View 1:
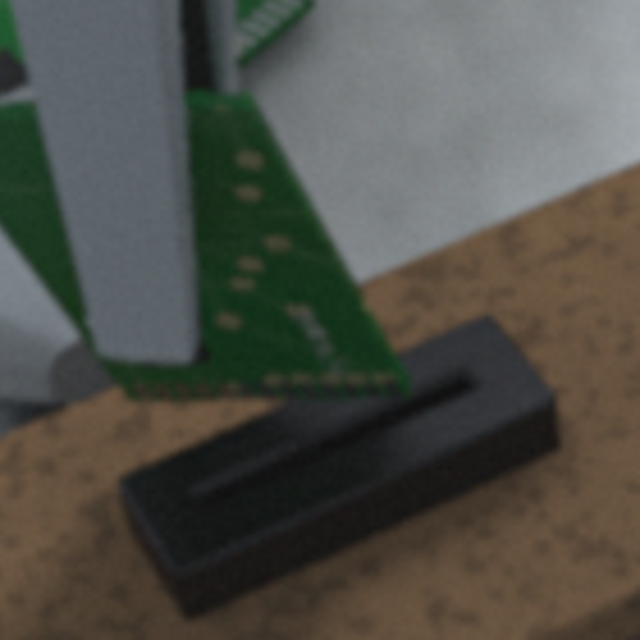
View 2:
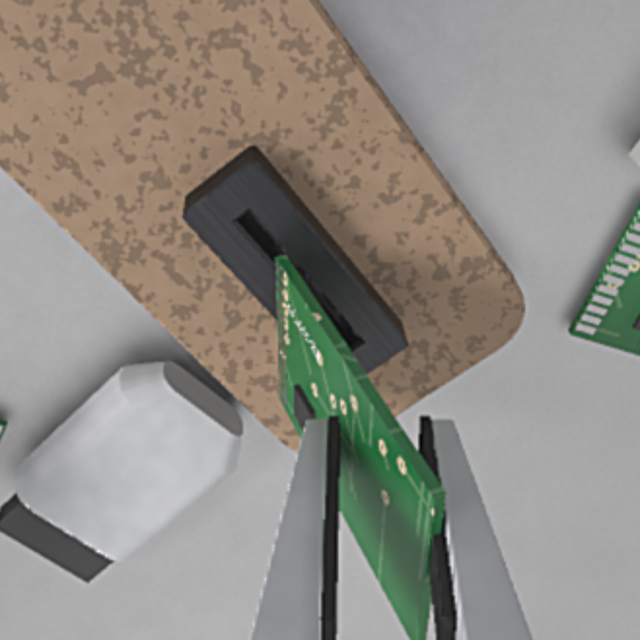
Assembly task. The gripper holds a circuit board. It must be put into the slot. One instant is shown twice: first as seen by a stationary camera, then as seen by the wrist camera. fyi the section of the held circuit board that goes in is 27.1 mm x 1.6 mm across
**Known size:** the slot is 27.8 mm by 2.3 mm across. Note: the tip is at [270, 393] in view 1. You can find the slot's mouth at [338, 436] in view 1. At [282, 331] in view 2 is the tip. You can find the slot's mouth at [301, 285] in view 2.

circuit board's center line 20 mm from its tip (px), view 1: [205, 293]
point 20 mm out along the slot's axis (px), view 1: [313, 283]
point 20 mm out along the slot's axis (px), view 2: [309, 353]
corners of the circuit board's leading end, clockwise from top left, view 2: [275, 256], [285, 254], [288, 397], [279, 399]
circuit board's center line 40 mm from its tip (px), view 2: [388, 509]
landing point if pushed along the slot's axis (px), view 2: [281, 325]
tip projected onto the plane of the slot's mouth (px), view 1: [272, 406]
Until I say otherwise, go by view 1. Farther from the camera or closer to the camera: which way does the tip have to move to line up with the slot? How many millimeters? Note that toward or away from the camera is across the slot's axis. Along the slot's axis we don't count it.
closer, 5.2 mm
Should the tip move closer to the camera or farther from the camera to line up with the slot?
closer
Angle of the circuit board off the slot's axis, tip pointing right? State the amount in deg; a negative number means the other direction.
+11
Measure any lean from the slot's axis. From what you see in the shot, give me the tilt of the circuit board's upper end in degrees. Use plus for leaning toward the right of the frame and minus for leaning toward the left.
-11°
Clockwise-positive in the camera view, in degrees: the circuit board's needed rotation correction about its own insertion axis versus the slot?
-36°
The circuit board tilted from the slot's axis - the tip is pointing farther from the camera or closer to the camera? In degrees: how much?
farther, 15 deg
